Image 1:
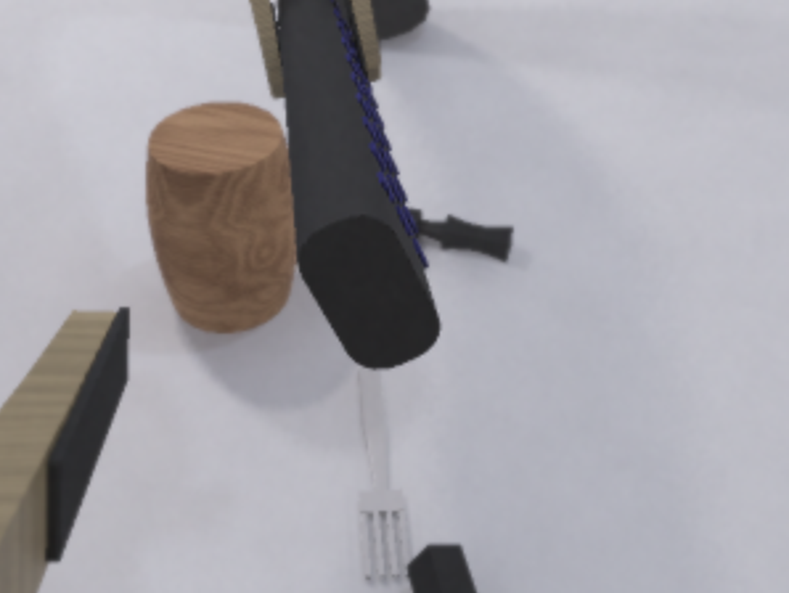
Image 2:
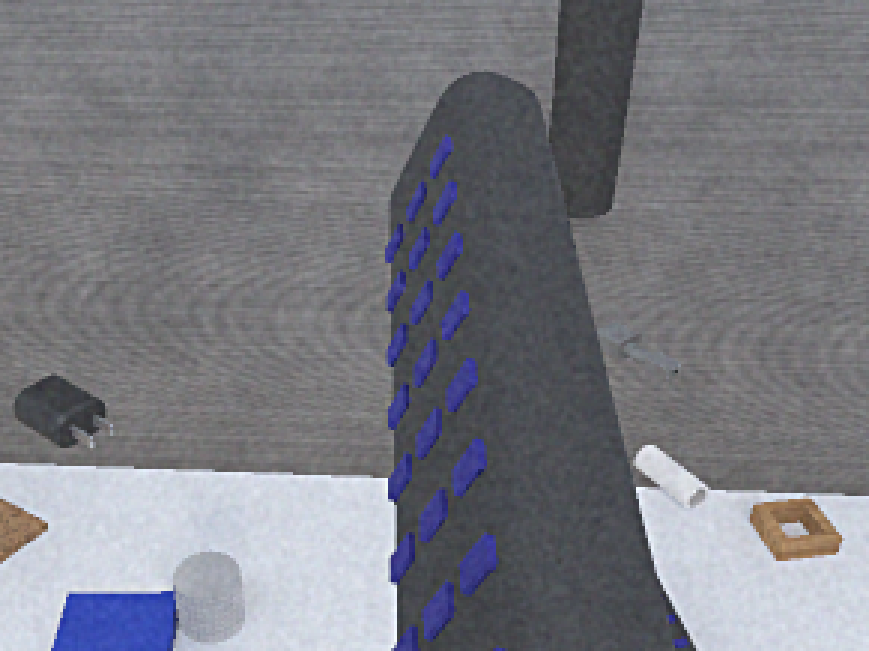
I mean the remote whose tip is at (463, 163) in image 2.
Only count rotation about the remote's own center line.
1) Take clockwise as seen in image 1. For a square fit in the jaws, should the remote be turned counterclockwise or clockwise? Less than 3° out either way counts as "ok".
clockwise
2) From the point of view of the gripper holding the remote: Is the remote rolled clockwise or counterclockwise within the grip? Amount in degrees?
17° clockwise
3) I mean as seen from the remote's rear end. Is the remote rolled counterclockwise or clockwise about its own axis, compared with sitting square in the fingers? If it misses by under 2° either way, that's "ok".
clockwise
